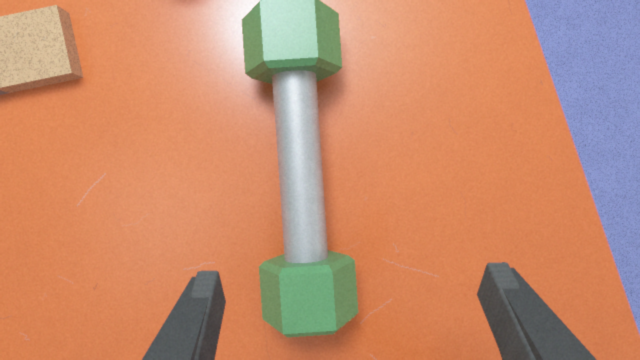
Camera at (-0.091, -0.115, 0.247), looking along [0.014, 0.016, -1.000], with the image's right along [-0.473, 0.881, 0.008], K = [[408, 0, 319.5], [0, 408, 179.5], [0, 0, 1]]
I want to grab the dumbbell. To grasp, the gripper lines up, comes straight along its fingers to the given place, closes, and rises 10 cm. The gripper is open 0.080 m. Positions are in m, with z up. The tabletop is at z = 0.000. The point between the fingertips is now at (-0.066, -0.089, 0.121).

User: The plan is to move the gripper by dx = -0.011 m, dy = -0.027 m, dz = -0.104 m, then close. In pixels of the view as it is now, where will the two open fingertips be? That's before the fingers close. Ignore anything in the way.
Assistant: (232, 195) and (374, 191)

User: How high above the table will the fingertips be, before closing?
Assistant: 0.018 m

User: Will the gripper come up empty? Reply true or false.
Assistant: false
